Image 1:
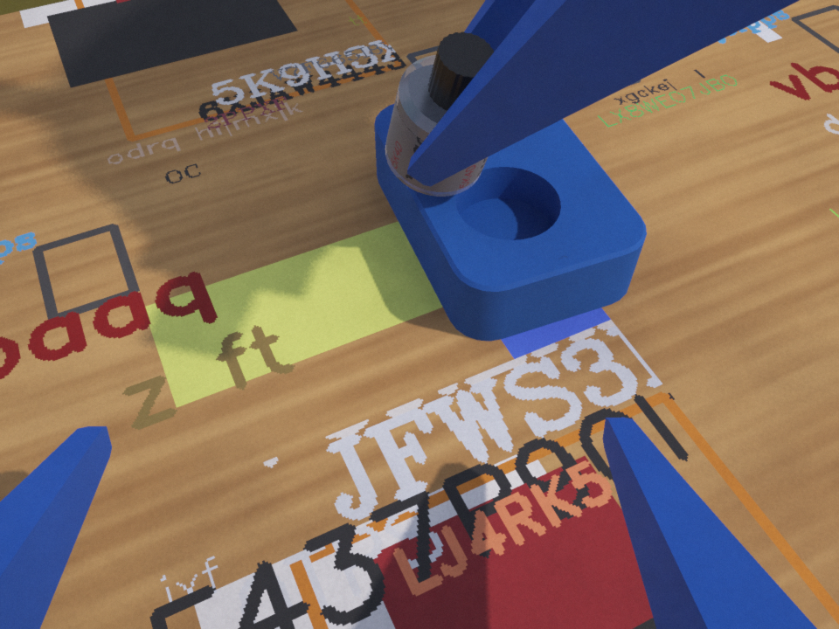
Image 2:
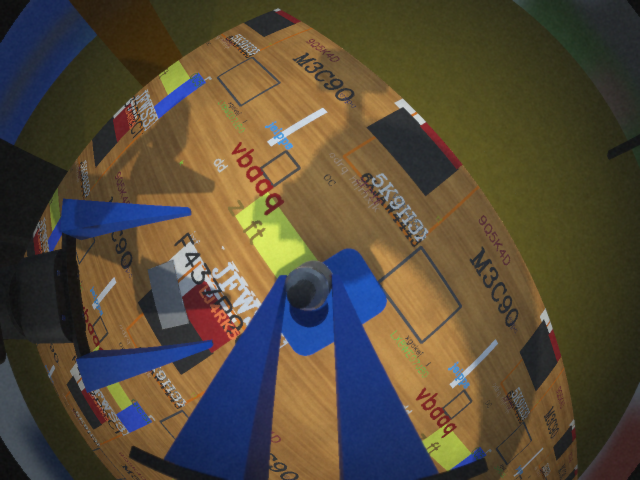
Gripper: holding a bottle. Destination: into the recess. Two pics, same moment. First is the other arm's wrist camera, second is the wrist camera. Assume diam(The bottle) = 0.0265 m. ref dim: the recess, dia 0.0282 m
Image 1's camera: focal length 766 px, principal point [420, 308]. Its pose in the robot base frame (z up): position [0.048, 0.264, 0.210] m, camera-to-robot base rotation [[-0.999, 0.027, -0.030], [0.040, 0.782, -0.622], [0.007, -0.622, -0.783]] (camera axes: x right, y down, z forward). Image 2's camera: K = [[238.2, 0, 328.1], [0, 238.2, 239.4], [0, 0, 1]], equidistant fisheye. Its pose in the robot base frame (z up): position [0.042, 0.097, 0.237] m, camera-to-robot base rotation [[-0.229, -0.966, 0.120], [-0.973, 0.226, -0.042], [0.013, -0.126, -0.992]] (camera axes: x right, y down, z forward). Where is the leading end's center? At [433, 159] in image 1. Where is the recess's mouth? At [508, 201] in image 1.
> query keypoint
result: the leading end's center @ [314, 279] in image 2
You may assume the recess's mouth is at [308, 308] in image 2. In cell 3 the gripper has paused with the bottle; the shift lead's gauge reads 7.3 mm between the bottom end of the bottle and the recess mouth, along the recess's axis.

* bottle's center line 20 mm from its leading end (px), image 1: [449, 109]
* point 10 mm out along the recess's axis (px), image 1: [511, 173]
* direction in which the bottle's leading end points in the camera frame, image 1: [-0.18, 0.43, 0.88]
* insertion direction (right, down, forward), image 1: [-0.01, 0.62, 0.78]
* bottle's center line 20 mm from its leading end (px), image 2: [307, 287]
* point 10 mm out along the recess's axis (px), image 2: [307, 310]
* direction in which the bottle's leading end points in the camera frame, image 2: [0.16, -0.09, 0.98]
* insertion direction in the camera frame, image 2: [-0.01, 0.13, 0.99]
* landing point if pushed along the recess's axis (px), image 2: [315, 278]
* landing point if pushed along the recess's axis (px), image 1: [432, 179]
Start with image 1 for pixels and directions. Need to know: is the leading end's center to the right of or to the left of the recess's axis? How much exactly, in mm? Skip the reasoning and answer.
20.9 mm left
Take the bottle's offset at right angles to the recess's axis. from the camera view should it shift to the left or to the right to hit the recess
to the right
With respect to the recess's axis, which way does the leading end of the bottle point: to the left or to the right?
left
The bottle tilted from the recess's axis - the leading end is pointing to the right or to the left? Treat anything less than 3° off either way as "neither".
left
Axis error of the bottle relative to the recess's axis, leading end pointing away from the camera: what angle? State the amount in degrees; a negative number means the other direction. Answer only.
12
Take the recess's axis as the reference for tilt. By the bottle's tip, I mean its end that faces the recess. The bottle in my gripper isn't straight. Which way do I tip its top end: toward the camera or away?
Away from the camera.
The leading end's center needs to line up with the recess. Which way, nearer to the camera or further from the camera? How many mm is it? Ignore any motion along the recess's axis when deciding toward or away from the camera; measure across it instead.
6.7 mm nearer
